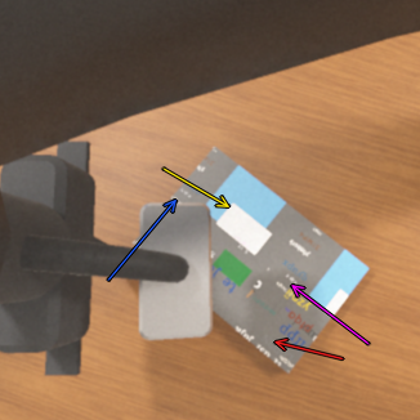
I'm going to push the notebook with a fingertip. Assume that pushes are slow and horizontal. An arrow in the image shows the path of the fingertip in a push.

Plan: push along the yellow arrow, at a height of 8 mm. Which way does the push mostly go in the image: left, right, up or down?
right

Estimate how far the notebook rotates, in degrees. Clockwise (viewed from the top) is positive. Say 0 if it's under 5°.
9
